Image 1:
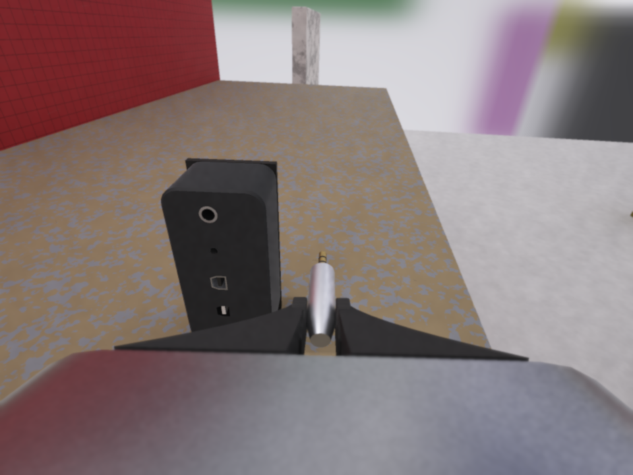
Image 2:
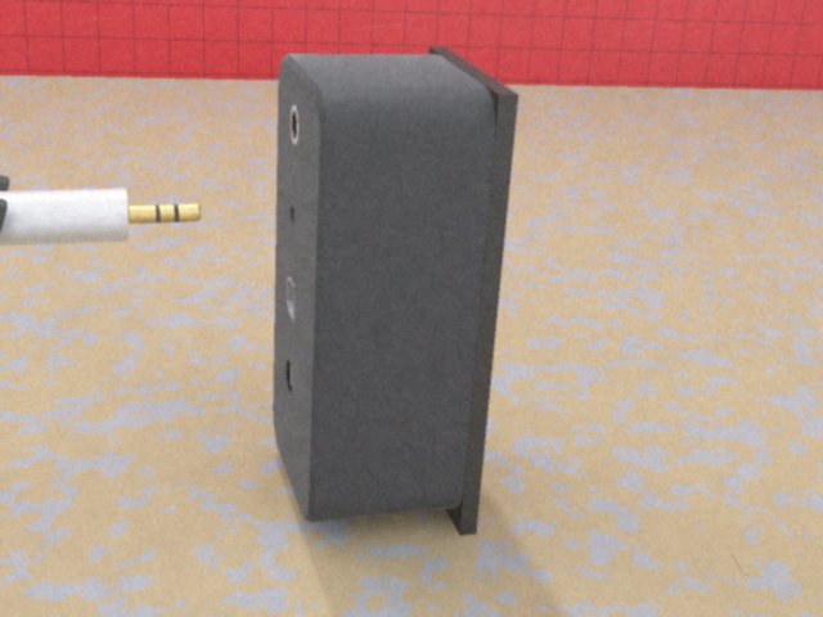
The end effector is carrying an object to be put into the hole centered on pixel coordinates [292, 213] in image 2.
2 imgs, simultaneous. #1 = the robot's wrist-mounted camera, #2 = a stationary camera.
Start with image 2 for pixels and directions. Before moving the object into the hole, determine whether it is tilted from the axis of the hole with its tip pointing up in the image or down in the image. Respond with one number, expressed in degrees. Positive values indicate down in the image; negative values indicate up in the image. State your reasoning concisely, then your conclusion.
Tip at [200, 212]
30 mm back along its center line: [38, 217]
If it were straight, that would be at [38, 217]
The difference has a component of 0.0 px down in the image
At about 5.36 px/mm, that's 0.0 / 5.36 = 0.0 mm
Its back end leans asin(0.0 / 30) = 0° that way
So: 0

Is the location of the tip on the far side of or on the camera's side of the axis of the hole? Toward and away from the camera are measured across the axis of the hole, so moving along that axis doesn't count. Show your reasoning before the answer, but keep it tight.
Image 2: tip at [200, 212], hole at [292, 213]
Image 1: tip at [322, 253], hole at [213, 250]
Let g be the gap along the axis, d the offset away from image 2's camera, and s the offset downward in image 2
s ≈ -0.8 mm
In image 2 it looks 17.8 mm out along the axis: 0.98 g + 0.18 d = 17.8
In image 1 it looks 42.5 mm across the axis (right is positive): -0.67 d + 0.74 s = 42.5
Solving: g = 30.0 mm, d = -64.3 mm
So: camera's side
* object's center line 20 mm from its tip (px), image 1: [321, 281]
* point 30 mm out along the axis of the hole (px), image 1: [195, 285]
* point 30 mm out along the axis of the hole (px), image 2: [172, 217]
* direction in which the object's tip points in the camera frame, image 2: [0.96, -0.05, 0.28]
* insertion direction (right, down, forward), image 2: [0.96, -0.05, 0.28]
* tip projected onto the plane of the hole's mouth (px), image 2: [351, 207]
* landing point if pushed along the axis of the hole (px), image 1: [323, 221]

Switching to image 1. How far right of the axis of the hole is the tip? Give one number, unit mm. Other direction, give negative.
51.8

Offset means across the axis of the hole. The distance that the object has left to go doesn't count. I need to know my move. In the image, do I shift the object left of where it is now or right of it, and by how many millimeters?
Left of it, 51.8 mm

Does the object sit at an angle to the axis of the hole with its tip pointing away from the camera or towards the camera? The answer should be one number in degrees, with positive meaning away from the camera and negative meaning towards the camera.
0
